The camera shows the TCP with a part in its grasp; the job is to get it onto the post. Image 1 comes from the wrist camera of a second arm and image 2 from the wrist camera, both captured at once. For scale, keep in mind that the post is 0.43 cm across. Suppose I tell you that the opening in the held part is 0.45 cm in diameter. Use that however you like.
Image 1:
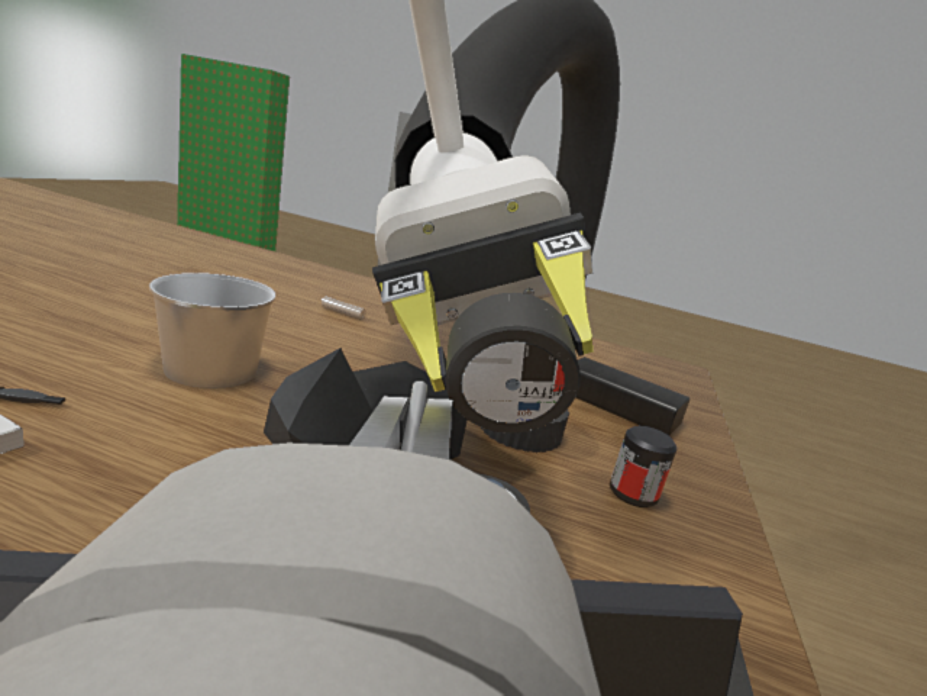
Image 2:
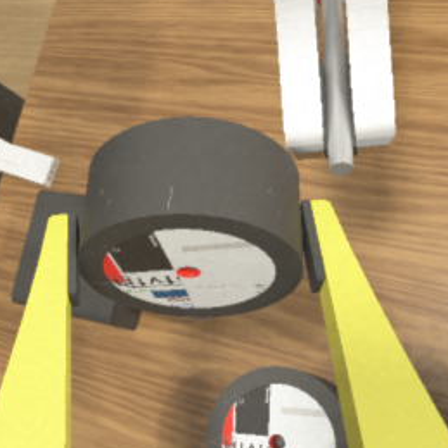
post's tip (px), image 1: [420, 387]
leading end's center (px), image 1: [512, 384]
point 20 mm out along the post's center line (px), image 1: [426, 349]
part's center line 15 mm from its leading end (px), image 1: [510, 355]
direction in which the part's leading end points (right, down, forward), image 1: [-0.02, 0.56, -0.83]
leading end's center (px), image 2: [192, 180]
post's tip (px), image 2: [341, 168]
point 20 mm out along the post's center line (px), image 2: [346, 268]
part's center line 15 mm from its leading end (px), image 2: [189, 249]
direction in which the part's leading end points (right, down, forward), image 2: [0.08, -0.86, 0.51]
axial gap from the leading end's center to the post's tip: 1 mm
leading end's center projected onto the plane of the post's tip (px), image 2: [192, 176]
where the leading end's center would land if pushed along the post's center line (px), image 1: [513, 386]
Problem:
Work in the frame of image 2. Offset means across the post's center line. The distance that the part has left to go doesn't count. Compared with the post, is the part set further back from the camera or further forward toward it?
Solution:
Further back
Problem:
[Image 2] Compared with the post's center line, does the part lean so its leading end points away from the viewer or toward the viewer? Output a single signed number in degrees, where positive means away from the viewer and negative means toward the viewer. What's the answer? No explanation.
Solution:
1
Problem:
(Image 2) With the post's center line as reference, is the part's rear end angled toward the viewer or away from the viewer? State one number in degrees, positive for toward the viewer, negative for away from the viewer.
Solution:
1
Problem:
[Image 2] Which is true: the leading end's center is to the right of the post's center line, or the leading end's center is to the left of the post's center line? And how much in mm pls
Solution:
left, 27 mm
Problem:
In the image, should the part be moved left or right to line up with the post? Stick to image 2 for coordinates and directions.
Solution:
Right
